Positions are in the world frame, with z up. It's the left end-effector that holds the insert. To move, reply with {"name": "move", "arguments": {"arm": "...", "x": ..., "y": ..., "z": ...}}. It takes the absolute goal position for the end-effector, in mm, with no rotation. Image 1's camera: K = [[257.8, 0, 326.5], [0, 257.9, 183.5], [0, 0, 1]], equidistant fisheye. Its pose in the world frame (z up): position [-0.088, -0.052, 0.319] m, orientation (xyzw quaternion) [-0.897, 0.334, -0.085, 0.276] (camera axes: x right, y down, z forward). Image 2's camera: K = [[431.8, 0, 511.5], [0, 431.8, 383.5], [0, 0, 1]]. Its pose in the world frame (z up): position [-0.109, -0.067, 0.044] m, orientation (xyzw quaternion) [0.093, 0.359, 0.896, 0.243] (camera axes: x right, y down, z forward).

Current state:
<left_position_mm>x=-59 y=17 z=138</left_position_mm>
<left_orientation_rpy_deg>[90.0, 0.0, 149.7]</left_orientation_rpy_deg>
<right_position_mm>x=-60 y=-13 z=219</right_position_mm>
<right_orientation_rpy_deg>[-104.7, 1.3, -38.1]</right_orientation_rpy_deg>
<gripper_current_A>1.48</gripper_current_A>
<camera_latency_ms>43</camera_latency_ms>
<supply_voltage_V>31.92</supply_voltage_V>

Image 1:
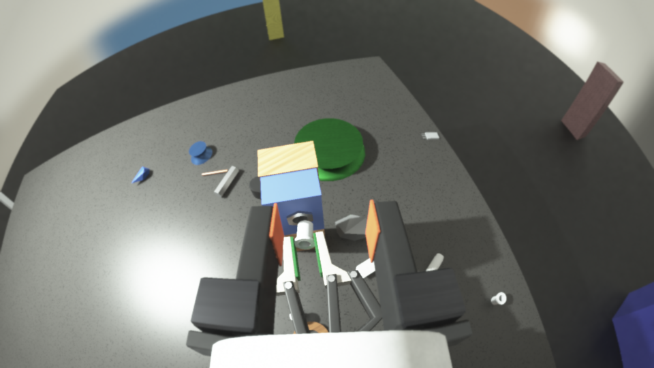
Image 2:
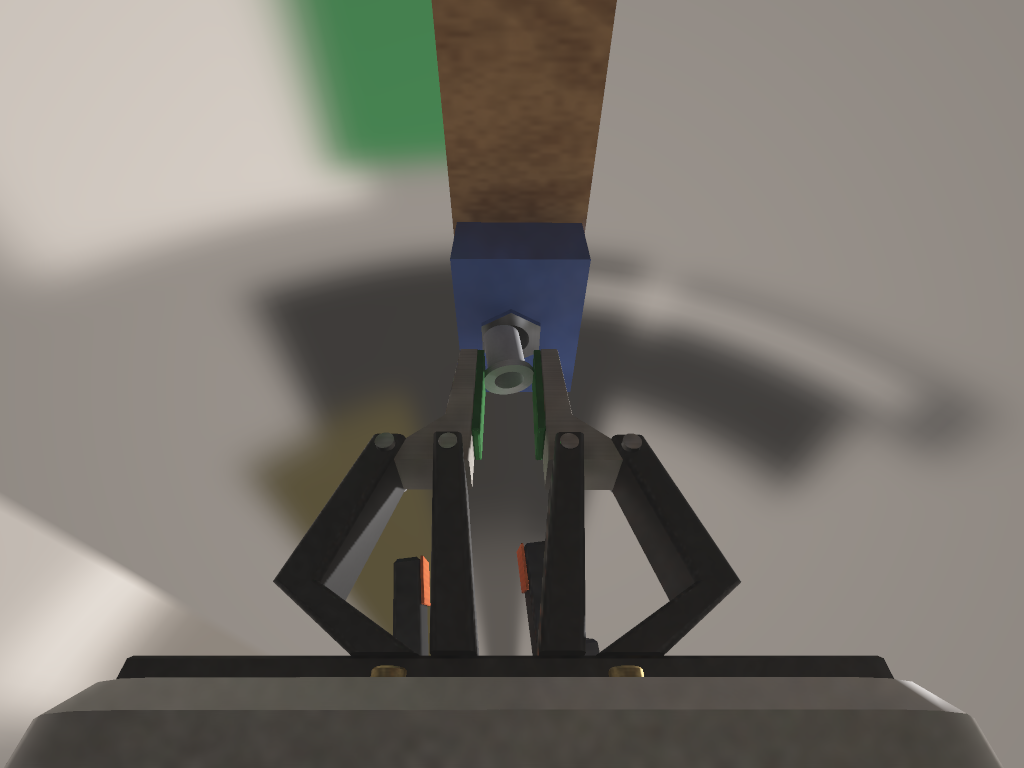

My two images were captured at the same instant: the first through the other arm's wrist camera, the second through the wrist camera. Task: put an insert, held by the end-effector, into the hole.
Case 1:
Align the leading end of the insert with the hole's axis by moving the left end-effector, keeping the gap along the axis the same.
{"name": "move", "arguments": {"arm": "left", "x": -62, "y": 19, "z": 142}}
